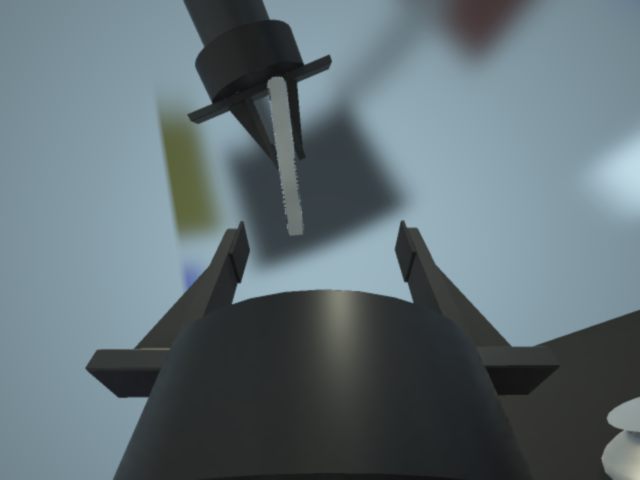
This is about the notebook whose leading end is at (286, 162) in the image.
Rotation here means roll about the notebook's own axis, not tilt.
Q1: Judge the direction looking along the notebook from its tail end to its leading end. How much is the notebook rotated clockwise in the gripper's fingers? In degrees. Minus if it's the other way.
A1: -16

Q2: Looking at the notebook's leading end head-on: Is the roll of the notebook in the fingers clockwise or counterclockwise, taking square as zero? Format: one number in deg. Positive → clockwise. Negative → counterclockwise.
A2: 16
